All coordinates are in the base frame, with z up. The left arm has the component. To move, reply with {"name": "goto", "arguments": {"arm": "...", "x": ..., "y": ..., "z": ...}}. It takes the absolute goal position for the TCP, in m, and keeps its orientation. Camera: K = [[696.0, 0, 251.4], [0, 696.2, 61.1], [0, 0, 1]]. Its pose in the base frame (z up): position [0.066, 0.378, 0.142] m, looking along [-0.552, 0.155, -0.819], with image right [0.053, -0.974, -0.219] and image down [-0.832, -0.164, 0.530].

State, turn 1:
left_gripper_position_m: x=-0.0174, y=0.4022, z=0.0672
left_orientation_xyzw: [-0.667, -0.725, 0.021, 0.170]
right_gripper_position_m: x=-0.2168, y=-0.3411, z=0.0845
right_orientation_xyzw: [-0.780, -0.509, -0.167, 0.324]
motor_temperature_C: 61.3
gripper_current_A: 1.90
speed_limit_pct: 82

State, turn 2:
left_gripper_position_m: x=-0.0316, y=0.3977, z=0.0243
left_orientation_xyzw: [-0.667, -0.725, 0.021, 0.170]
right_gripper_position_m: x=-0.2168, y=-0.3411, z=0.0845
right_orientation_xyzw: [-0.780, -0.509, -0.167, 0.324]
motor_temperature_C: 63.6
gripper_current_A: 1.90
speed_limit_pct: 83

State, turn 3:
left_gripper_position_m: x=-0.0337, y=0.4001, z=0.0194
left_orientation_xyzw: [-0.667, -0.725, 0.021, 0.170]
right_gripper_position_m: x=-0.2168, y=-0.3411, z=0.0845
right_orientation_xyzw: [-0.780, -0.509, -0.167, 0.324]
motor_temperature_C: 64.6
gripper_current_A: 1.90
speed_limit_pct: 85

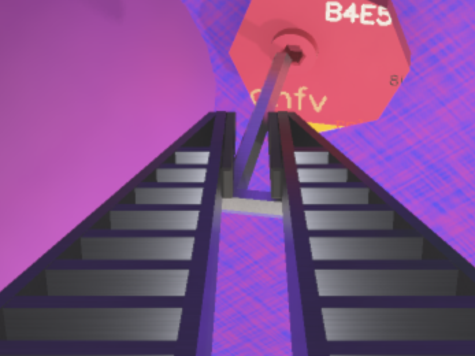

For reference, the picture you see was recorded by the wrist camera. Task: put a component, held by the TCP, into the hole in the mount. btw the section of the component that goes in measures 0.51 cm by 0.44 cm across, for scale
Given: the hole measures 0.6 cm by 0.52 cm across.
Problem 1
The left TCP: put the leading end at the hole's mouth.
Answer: {"name": "goto", "arguments": {"arm": "left", "x": -0.0324, "y": 0.3978, "z": 0.0187}}
